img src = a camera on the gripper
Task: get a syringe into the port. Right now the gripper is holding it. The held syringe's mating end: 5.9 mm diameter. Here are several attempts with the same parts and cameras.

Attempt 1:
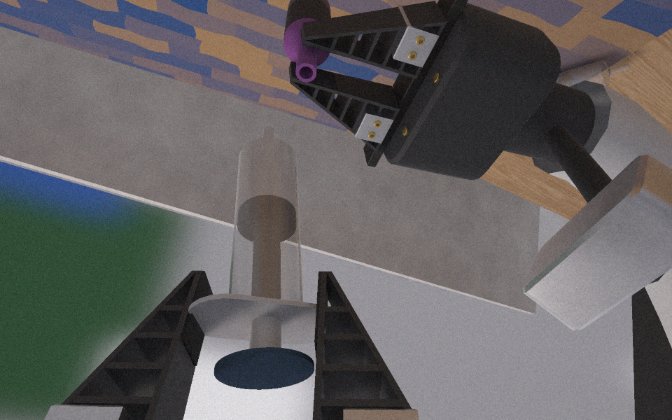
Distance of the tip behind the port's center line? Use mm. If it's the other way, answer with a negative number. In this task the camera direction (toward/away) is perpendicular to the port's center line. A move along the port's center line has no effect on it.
+11.9

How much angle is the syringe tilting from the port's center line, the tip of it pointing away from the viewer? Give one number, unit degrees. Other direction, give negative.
-3

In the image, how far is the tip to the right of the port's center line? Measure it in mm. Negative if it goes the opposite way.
-14.2

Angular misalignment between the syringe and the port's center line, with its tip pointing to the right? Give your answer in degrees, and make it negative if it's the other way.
-4

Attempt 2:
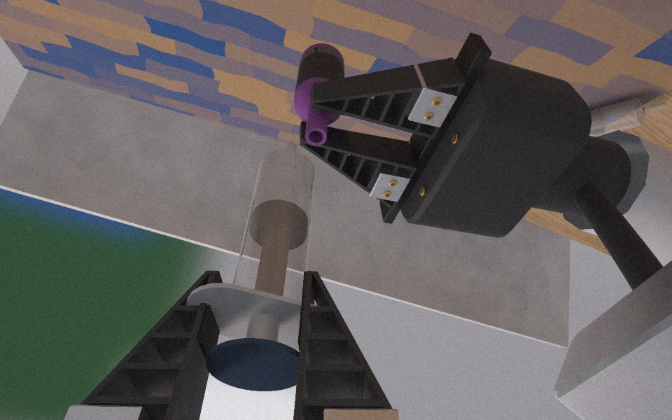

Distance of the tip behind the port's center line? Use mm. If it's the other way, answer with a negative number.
+4.9

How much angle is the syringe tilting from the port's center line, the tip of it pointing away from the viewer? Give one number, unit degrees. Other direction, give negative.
0

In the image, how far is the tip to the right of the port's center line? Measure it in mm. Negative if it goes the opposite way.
-10.4

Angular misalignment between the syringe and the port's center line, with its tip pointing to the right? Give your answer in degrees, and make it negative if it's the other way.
0

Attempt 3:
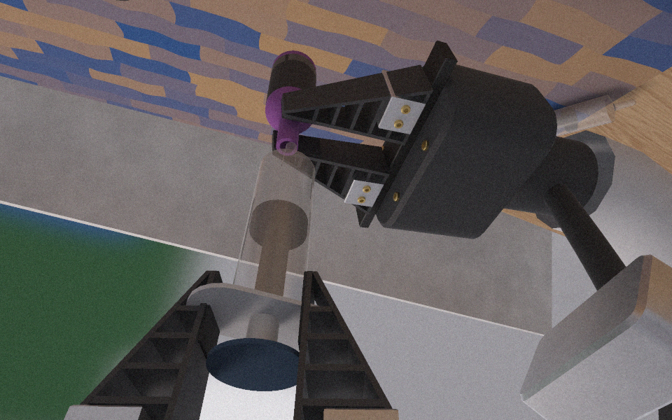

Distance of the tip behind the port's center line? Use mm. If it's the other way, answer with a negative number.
-0.9

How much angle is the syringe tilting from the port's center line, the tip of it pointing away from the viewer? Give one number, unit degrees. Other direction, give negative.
0

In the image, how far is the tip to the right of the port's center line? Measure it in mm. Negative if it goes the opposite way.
+1.9

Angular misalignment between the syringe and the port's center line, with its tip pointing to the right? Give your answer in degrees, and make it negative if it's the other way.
+2

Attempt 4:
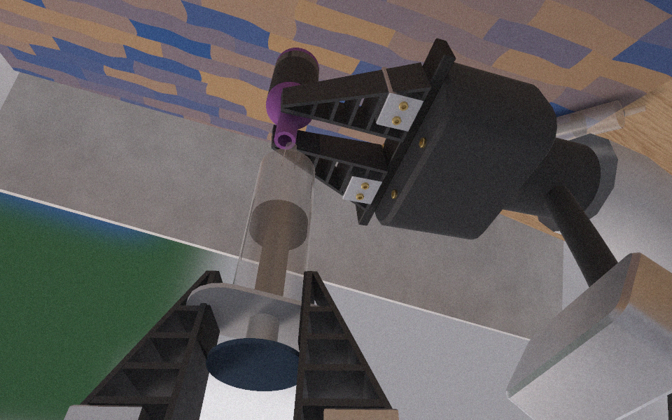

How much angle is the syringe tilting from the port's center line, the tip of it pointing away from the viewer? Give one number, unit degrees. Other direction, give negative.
0

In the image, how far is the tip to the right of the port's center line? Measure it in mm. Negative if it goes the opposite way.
+3.3

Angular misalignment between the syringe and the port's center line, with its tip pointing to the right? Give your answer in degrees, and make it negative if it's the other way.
0

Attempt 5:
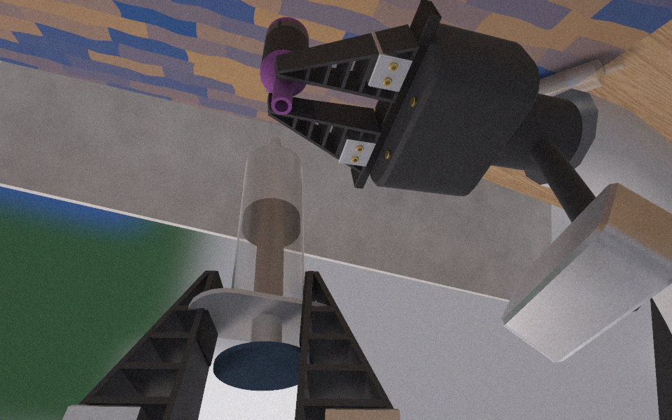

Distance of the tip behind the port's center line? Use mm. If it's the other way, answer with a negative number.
+4.0

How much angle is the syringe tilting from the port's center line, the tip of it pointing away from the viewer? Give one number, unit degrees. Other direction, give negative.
0

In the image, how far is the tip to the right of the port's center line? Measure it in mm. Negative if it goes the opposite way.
-1.2

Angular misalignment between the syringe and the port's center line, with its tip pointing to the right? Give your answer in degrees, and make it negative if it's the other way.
-2

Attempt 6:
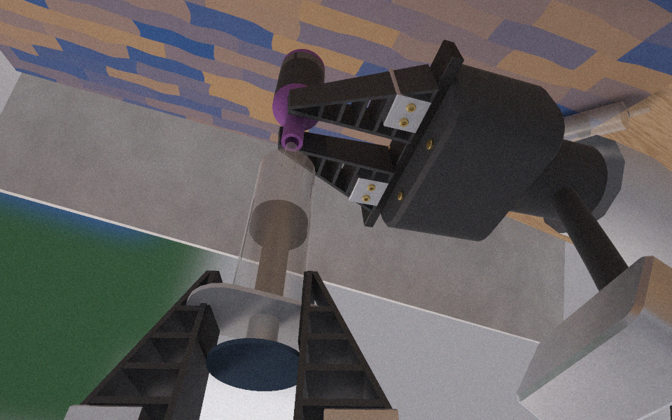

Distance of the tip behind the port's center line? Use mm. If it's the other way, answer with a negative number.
0.0

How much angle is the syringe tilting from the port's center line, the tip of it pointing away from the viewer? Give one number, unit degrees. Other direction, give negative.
0

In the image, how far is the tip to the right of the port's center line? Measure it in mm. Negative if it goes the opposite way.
0.0

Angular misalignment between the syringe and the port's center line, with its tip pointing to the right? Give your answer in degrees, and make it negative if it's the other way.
0

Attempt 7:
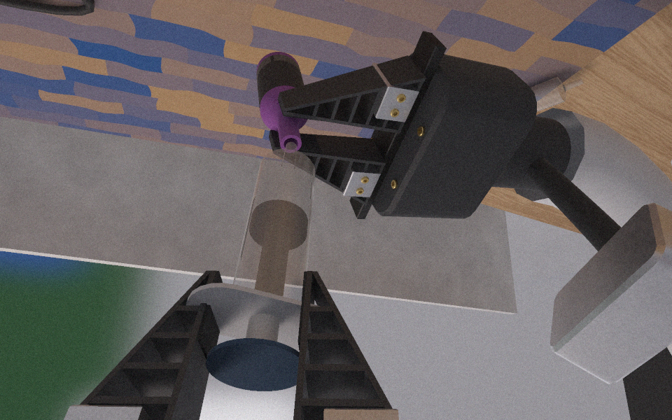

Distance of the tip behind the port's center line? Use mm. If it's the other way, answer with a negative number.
-1.4

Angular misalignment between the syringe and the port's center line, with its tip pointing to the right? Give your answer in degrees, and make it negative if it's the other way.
+11
